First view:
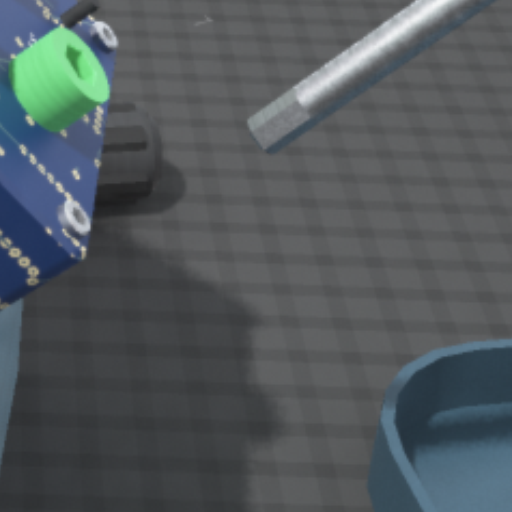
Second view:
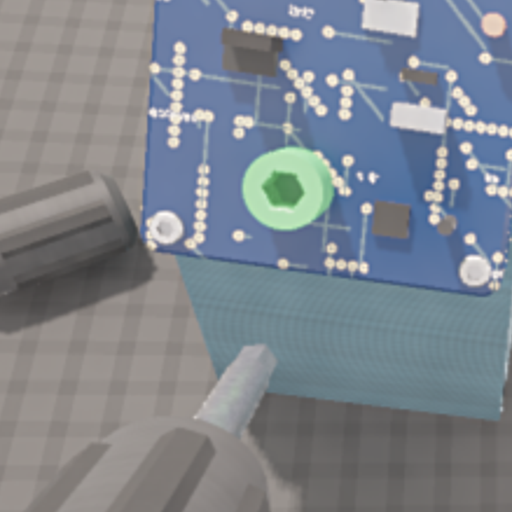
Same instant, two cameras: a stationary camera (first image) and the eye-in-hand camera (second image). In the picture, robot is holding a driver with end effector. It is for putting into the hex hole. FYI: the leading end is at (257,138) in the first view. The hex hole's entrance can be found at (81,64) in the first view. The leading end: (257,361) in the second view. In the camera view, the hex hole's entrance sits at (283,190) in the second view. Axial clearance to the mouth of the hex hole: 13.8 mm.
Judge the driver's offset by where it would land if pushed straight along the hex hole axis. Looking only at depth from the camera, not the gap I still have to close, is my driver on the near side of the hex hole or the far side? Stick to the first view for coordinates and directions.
It's on the far side.
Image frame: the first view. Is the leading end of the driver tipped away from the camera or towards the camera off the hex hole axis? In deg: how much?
6 deg towards
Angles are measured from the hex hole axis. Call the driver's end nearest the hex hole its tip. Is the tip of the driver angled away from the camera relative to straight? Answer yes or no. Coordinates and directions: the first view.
no
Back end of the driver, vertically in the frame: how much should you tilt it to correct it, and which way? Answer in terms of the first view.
2°, down
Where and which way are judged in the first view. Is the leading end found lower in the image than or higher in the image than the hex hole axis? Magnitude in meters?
0.0264 m lower
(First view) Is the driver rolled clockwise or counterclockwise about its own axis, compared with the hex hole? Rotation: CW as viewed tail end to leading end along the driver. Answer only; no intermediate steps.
counterclockwise
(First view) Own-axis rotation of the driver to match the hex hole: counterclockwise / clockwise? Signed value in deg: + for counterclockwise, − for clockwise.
-9
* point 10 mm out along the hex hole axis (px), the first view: (127,32)
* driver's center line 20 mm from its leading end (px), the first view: (356,70)
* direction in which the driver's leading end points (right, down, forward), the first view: [-0.75, 0.57, 0.35]
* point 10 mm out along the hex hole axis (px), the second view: (268,197)
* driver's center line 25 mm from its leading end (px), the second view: (230,406)
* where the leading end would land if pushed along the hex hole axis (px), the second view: (277,342)
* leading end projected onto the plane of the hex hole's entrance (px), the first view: (192,180)
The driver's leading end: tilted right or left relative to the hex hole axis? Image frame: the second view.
left
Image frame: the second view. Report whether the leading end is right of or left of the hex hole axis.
left
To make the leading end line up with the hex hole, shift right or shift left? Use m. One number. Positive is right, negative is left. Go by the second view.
0.0034
